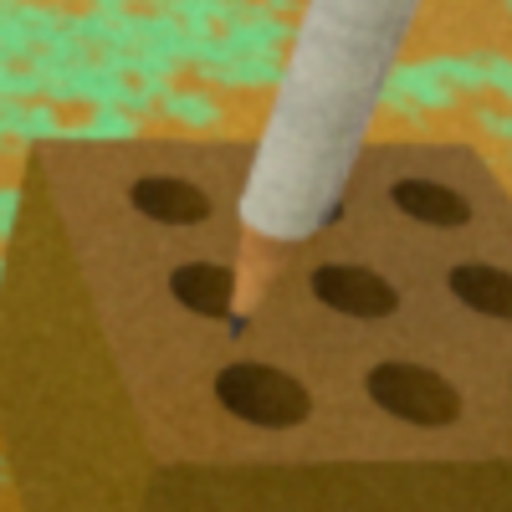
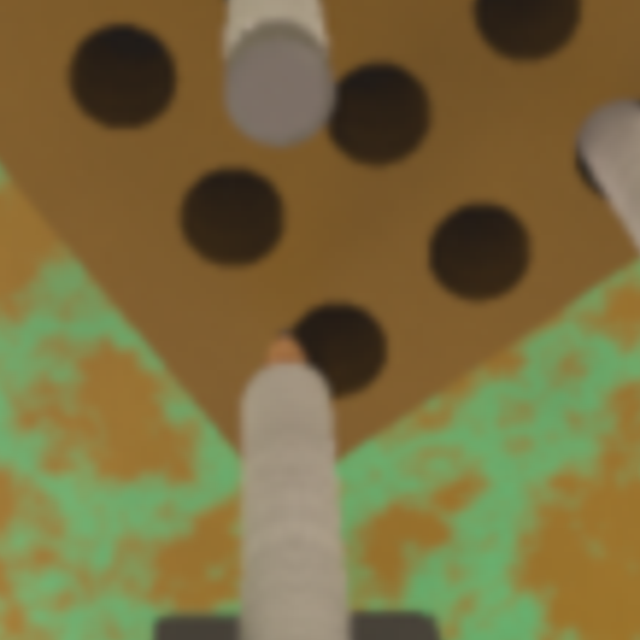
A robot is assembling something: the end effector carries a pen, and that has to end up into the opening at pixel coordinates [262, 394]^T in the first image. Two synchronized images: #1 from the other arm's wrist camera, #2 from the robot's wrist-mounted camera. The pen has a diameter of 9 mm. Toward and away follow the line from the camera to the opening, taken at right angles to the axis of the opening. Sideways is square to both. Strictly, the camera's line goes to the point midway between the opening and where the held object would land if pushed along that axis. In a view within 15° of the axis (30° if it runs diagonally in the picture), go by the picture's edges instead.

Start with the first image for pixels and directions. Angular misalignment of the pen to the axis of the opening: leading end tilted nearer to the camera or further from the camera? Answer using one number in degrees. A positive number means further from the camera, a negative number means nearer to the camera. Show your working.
If it were straight, the pen would be seen about 52° from end-on
It's seen about 51° from end-on
Its rear end leans 52 - 51 = 1° nearer to the camera, so its leading end points further from the camera
Answer: 1
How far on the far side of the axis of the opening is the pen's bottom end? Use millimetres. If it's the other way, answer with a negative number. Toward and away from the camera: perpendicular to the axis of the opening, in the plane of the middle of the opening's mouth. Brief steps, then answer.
The first image: leading end at (232, 338), opening at (262, 394)
The second image: leading end at (284, 331), opening at (336, 350)
Let g be the gap along the axis, d the offset away from the first image's camera, and s the offset to the right in the first image
s ≈ -6.0 mm
In the first image it looks 5.3 mm out along the axis: 0.77 g + 0.63 d + 0.01 s = 5.3
In the second image it looks -2.9 mm out along the axis: 0.37 g - 0.93 d + 0.05 s = -2.9
Solving: g = 3.5 mm, d = 4.2 mm
Answer: 4.2
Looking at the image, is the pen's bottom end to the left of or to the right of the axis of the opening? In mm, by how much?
6.0 mm left
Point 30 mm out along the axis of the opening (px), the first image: (341, 204)
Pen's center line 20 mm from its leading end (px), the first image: (278, 215)
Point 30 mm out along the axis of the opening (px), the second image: (350, 457)
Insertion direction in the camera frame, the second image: [-0.04, -0.33, 0.94]
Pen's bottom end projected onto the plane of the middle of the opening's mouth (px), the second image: (283, 321)
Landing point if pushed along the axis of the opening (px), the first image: (224, 358)
